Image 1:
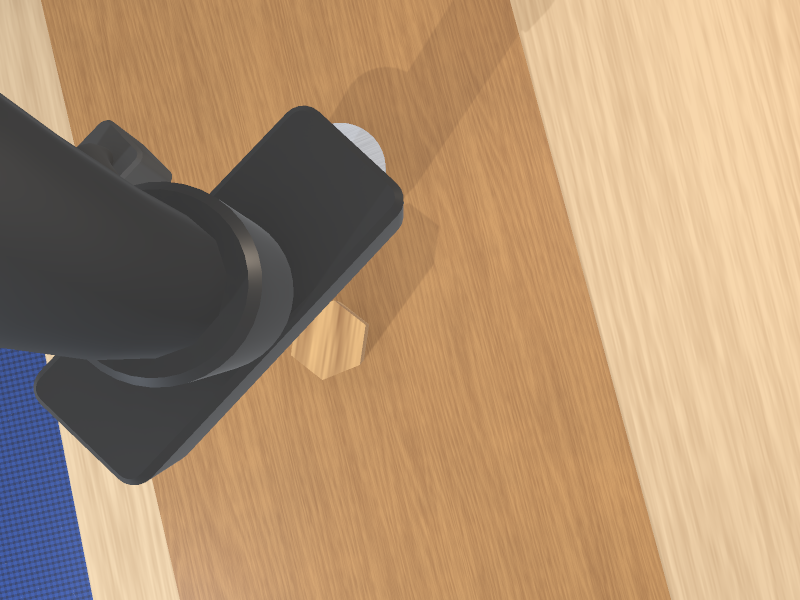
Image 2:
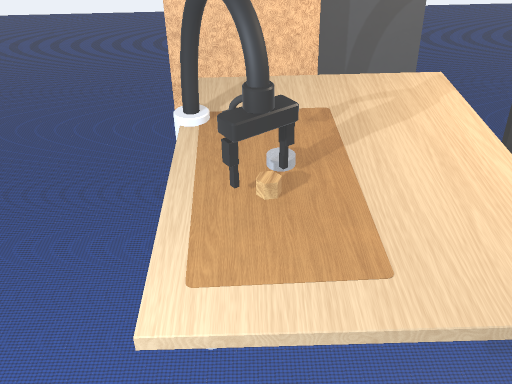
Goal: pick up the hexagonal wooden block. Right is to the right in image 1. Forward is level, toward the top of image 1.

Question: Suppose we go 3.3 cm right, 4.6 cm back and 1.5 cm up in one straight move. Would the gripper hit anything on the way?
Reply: No
